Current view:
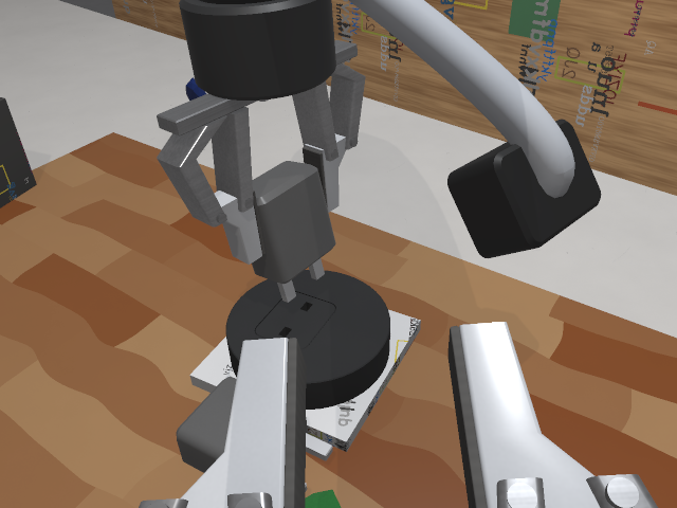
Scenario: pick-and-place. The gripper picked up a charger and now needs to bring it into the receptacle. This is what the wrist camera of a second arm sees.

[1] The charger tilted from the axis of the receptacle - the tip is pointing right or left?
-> right
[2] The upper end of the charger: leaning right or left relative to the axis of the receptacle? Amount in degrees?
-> left, 9.7 degrees
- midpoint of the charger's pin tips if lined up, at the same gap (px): [294, 296]
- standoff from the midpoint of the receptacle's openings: 16.2 mm
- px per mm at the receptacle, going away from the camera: 1.3
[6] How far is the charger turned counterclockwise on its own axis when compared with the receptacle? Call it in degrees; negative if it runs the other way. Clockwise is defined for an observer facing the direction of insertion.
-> -13.2
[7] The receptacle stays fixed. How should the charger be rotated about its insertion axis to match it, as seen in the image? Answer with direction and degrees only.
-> counterclockwise 13.2 degrees
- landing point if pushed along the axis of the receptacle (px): [306, 310]
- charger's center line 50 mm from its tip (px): [280, 204]
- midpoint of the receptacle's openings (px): [296, 318]
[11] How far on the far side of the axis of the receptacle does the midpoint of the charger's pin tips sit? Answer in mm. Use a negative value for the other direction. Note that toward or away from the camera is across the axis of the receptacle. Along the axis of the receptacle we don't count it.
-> 5.9
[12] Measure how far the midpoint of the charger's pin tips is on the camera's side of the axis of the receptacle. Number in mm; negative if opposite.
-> -5.9
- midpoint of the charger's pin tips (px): [304, 287]
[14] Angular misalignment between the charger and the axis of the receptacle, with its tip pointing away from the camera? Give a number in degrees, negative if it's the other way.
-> -7.0
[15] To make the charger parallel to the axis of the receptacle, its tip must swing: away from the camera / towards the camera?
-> away
